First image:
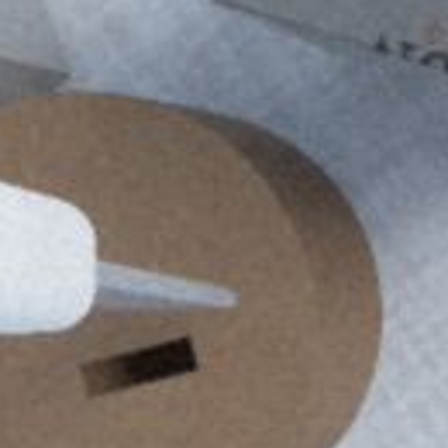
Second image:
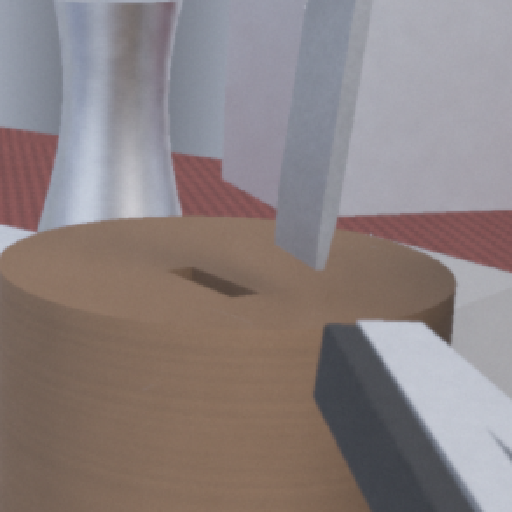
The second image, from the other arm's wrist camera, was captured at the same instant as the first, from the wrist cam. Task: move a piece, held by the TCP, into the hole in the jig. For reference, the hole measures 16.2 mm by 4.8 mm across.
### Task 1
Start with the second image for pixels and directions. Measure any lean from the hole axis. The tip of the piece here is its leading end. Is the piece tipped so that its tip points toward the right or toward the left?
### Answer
Its tip points toward the left.
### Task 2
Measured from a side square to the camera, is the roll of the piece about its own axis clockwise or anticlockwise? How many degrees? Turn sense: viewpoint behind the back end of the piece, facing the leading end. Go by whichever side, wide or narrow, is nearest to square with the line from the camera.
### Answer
27° anticlockwise
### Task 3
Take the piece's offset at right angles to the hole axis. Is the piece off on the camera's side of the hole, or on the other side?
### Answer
the camera's side
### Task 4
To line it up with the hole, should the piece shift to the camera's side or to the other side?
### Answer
the other side
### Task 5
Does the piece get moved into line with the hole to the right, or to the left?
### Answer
left
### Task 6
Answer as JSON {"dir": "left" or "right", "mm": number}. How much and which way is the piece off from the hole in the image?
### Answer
{"dir": "right", "mm": 11.7}
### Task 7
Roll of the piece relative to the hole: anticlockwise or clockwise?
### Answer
Clockwise
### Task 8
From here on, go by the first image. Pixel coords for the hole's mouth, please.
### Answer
(138, 367)
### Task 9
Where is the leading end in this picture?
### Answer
(186, 301)
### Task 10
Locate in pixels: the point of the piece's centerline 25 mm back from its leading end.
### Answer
(134, 292)
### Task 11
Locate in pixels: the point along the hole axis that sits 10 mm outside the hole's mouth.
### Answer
(115, 373)
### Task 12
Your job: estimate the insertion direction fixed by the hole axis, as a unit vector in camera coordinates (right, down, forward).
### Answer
[0.46, -0.08, 0.88]
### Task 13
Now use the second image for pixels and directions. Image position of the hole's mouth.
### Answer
(211, 281)
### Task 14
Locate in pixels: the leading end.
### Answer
(298, 256)
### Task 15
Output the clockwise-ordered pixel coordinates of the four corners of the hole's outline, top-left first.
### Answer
(165, 270), (192, 266), (260, 293), (232, 297)
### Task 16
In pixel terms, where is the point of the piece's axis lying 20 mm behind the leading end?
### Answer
(320, 113)
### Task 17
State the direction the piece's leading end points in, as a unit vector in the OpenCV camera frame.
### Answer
[-0.07, 0.96, 0.27]
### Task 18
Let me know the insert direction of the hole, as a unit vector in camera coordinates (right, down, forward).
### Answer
[0.01, 0.97, 0.25]
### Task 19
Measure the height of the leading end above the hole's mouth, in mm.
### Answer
5.3
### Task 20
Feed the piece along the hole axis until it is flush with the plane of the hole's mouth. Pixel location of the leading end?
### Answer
(296, 293)
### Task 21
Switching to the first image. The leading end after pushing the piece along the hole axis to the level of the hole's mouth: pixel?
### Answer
(197, 299)
